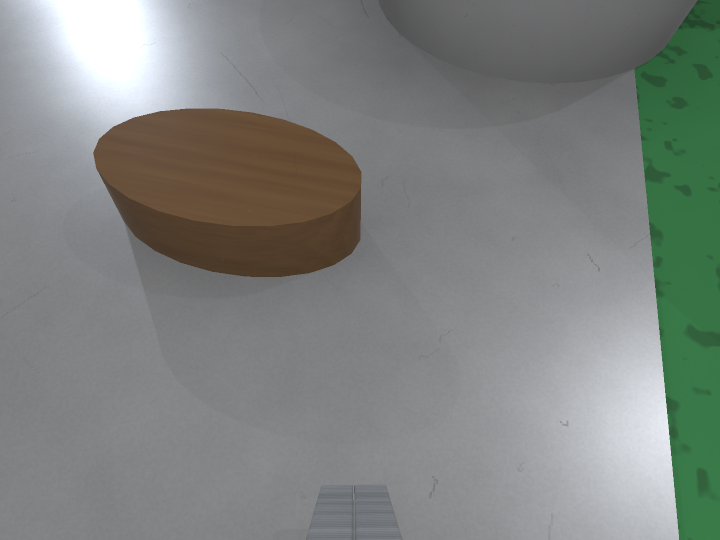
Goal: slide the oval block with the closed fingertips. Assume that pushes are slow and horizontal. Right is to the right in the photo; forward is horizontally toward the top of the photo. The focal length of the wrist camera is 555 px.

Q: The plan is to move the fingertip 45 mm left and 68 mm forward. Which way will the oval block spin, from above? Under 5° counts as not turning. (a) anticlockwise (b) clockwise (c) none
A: b

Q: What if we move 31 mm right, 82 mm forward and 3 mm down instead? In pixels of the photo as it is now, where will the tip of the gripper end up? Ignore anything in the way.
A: (463, 191)

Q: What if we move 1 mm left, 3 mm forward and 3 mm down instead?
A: (350, 480)

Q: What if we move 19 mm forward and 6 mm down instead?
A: (354, 410)
